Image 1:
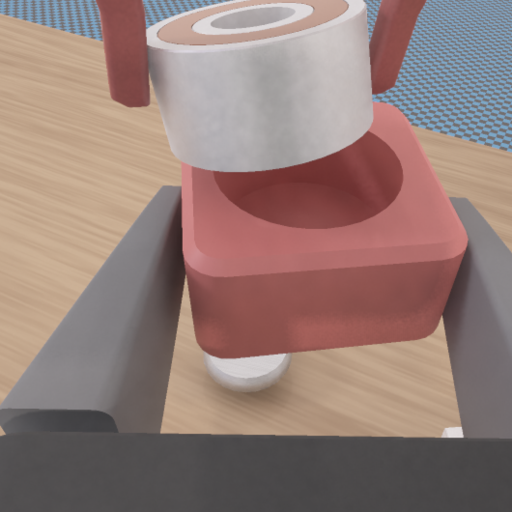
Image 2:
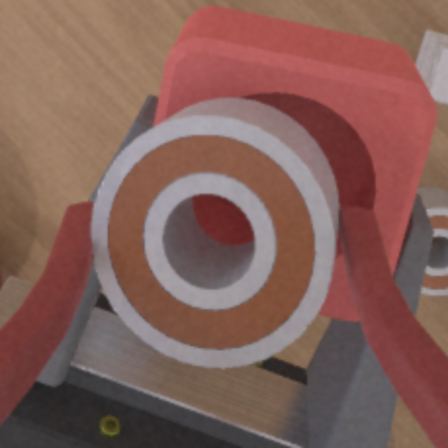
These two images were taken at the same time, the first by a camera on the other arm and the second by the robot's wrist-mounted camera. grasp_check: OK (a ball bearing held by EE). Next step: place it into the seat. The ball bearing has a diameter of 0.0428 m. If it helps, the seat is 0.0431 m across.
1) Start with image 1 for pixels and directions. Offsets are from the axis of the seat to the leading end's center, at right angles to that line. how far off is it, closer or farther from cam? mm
closer, 1.5 mm

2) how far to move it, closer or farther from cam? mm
farther, 1.5 mm

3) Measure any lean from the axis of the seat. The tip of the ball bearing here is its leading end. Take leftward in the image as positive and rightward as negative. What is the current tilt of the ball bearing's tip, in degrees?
-11°

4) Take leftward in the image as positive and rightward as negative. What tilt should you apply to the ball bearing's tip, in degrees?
11°

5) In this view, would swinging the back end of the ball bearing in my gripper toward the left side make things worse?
Yes

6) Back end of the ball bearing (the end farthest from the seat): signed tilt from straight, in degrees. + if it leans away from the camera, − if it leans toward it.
11°

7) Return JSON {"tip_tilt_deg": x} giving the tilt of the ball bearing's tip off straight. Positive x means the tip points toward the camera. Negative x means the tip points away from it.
{"tip_tilt_deg": 11}

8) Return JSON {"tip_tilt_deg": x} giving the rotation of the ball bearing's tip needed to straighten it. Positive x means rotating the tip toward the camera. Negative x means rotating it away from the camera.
{"tip_tilt_deg": -11}

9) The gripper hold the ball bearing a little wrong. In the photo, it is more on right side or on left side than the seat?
Left side

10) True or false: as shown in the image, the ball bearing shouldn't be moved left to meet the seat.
True
